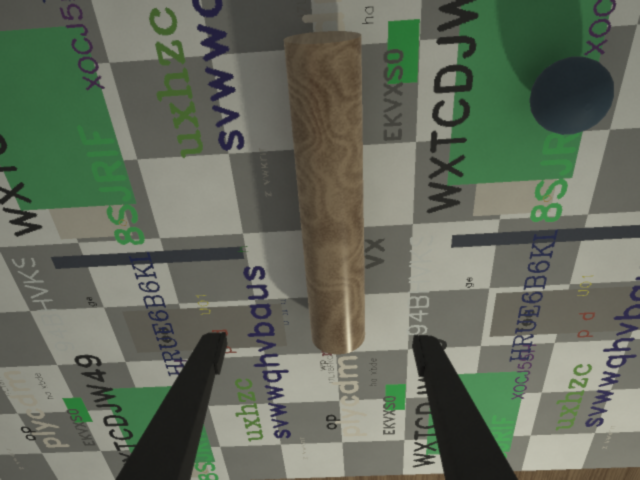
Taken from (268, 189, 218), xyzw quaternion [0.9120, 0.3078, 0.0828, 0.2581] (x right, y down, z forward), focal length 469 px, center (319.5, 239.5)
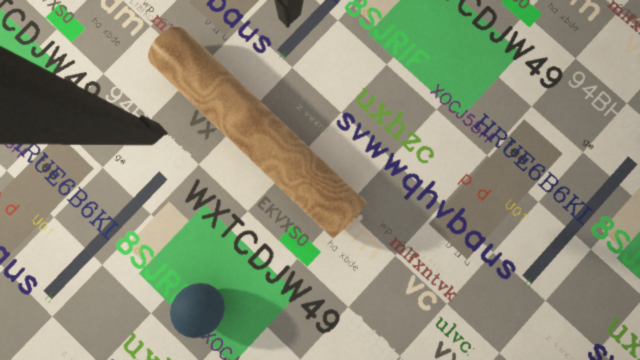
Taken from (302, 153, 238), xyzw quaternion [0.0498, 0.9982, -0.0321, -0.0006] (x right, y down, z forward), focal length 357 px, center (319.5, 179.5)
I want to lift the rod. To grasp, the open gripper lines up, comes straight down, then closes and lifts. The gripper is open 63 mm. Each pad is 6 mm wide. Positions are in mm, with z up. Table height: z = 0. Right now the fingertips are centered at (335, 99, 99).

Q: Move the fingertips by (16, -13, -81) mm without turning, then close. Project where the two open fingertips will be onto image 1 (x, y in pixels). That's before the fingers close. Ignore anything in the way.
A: (268, 254) and (392, 256)

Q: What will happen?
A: It's held firmly, and lifts cleanly.

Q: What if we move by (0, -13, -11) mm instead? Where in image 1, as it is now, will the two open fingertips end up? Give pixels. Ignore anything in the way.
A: (214, 337) and (383, 339)

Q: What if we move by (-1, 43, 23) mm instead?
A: (293, 300) and (538, 303)
